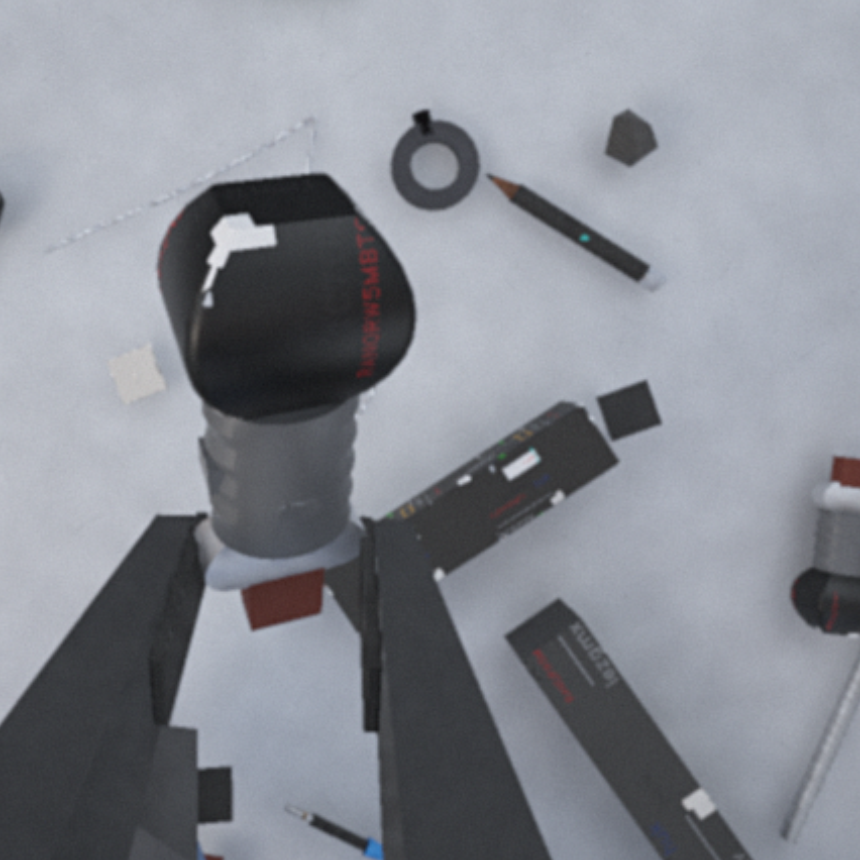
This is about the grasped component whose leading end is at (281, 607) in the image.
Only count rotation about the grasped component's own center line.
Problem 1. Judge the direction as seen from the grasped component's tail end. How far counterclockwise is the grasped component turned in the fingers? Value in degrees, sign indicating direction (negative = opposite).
20
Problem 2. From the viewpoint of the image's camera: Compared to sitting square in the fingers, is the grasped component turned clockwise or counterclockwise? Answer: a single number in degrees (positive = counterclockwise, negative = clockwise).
20
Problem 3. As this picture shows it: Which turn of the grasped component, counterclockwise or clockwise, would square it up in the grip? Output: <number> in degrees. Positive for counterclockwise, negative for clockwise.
-20
